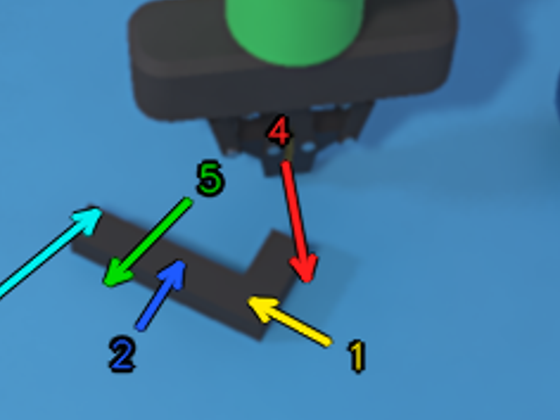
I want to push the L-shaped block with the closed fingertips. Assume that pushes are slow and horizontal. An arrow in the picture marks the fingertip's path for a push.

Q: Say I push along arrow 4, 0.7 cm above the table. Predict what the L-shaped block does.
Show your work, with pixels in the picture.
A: The push goes from (285, 164) to (306, 277).
In the picture, it goes mostly down.
The center of mass is at (196, 271).
The push's line passes right of the center of mass.
Pushing down, right of the center of mass, turns it clockwise.
Answer: It slides, and turns clockwise by about 30° (seen from above).
